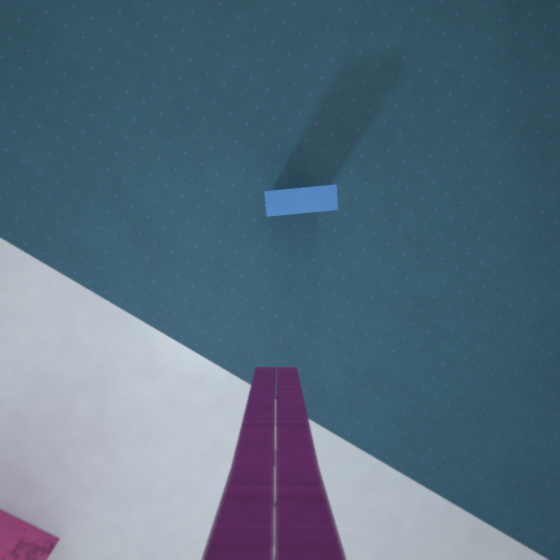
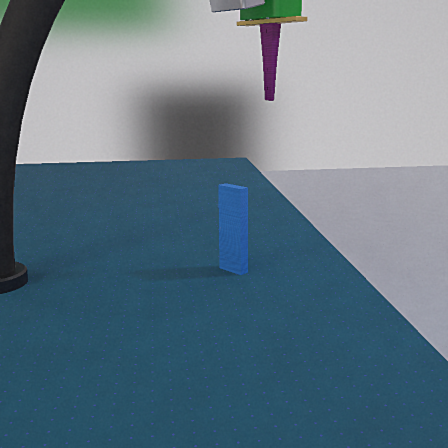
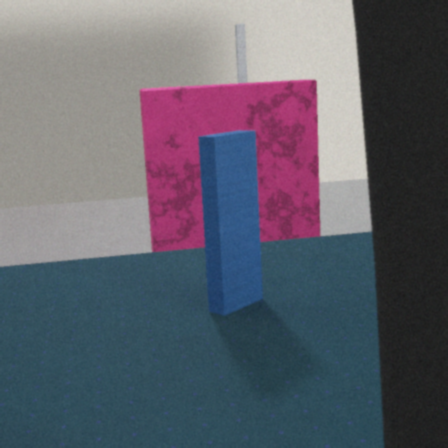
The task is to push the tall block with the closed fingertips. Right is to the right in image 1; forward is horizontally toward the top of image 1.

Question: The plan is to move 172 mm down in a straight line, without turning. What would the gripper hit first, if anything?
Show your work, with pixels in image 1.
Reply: Path of the gripper's tip: (276, 372) to (277, 273)
Height above the table: 246 mm to 74 mm
Nothing is in the way.
Answer: Nothing
